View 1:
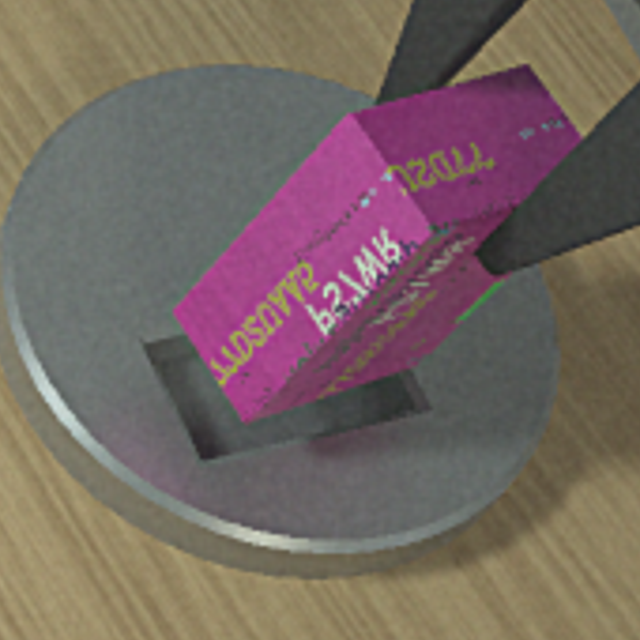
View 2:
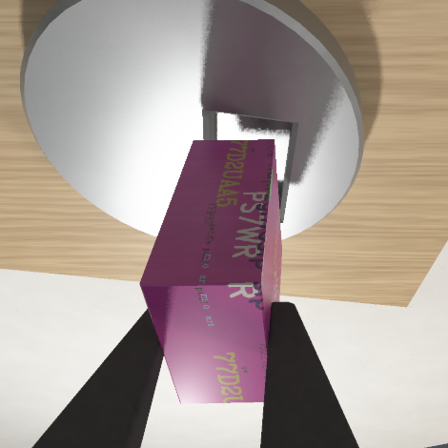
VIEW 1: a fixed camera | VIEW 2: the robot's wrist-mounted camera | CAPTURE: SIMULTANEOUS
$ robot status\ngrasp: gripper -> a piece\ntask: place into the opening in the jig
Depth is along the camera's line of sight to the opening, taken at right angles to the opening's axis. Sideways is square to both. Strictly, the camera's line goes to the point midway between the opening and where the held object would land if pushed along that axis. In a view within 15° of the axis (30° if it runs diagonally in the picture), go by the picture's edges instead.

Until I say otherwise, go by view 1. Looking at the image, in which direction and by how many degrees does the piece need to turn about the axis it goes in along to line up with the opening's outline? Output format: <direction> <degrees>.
clockwise 9

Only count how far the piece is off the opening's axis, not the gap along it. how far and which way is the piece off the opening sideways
1.5 mm left

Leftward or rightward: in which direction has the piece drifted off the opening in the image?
Leftward

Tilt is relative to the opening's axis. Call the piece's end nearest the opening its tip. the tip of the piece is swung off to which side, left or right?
left

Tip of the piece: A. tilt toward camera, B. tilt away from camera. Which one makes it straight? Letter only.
B

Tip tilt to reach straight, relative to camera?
10° away from the camera.
